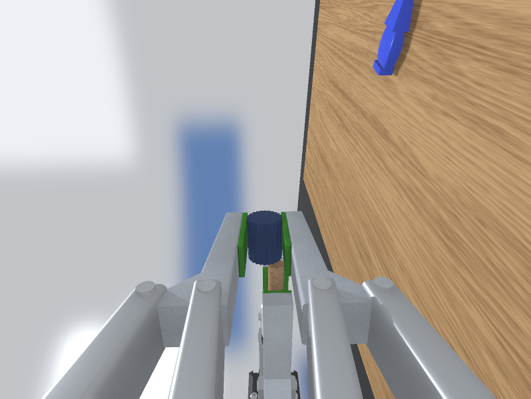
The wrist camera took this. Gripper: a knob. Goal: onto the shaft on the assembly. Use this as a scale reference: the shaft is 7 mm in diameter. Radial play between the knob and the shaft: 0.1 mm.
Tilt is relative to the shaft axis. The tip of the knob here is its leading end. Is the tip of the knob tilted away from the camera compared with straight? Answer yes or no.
no
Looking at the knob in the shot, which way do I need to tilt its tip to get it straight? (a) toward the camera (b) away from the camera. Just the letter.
b
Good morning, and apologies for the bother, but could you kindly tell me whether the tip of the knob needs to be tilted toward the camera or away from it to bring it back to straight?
Away
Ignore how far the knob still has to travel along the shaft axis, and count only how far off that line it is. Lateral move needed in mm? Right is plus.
4.7 mm
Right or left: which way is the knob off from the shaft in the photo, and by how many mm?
Left, 4.7 mm
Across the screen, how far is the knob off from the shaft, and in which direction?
4.7 mm to the left
